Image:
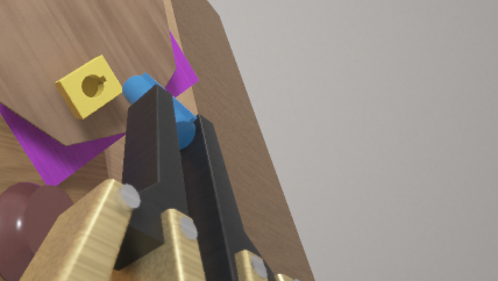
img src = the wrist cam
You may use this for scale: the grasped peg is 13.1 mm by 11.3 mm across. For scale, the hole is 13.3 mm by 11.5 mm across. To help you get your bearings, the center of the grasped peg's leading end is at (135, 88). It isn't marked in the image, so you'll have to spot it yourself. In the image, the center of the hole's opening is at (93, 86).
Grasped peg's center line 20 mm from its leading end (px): (155, 109)
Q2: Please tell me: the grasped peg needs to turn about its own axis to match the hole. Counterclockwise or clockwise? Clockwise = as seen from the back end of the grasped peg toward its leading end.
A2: Clockwise
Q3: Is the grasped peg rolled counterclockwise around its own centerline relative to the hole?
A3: Yes
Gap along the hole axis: 43 mm
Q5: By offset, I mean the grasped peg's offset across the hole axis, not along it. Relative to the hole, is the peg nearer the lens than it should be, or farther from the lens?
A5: Farther
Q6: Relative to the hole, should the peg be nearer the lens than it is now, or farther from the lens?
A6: Nearer
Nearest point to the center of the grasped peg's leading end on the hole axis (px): (121, 80)
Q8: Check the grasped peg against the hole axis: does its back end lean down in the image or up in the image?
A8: Down
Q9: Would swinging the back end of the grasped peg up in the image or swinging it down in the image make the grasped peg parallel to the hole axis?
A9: Up
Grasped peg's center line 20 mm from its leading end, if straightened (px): (156, 85)
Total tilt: 24.6 degrees
